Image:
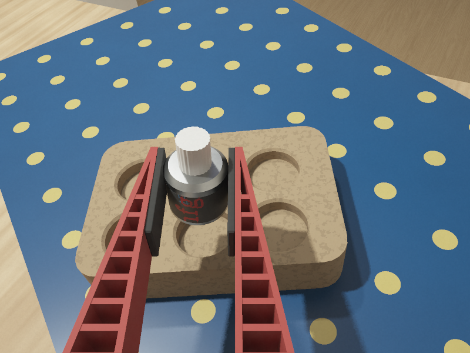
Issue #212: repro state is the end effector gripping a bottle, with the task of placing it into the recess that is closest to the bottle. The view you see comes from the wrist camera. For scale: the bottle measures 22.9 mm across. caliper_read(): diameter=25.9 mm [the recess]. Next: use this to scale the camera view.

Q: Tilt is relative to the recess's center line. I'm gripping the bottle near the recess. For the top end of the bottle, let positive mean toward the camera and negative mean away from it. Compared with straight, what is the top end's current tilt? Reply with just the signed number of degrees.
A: 2
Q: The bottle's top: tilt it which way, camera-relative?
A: Away from the camera.
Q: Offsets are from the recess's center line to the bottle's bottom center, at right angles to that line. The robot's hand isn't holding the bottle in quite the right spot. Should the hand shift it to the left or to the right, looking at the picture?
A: It should shift it to the left.
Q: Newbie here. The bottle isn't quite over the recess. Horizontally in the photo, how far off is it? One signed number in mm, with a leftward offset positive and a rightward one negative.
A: -0.9 mm
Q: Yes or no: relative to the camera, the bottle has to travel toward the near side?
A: No
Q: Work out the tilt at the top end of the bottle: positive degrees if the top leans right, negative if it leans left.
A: +6°
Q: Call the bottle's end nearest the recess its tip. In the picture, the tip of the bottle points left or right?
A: left
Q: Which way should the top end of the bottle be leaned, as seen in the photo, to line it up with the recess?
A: Left
